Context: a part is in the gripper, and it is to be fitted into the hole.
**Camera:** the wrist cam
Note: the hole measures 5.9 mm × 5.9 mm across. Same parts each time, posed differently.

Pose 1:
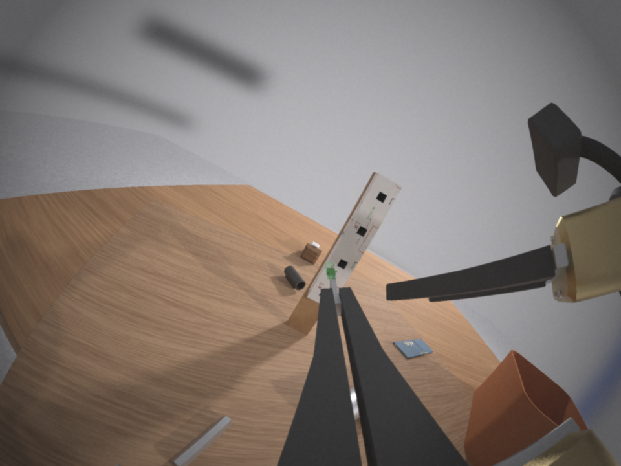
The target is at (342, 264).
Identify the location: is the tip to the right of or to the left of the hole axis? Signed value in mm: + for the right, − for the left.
-9
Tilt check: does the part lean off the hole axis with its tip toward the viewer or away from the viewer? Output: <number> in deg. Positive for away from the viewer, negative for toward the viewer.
-3
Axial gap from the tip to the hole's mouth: 15 mm

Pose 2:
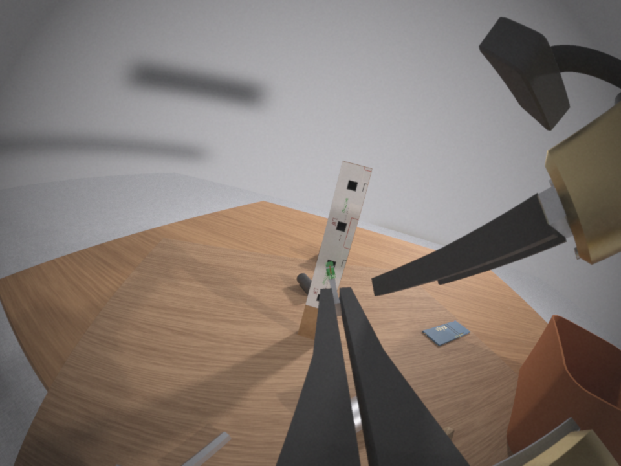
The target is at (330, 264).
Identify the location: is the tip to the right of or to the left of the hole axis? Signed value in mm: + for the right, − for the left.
-1
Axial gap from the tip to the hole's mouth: 6 mm

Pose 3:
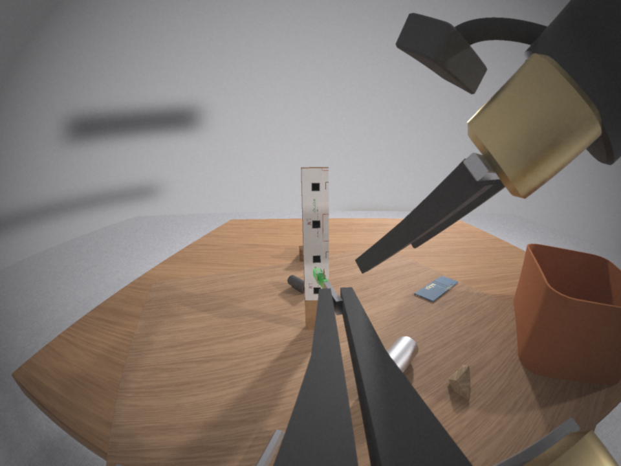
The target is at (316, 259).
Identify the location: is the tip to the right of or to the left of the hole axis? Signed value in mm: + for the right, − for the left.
-1
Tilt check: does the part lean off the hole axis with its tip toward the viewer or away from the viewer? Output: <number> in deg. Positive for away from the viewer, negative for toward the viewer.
+5
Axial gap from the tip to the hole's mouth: 29 mm

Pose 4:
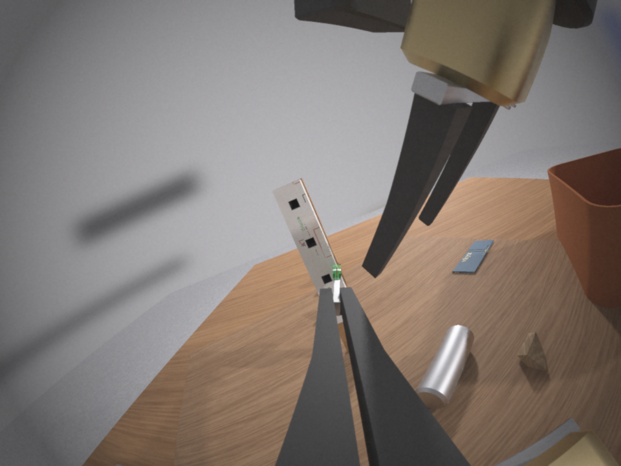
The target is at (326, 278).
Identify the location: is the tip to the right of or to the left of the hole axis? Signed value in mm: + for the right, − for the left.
+8
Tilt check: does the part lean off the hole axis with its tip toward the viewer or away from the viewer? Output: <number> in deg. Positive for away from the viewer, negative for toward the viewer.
-1
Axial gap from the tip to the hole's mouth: 3 mm
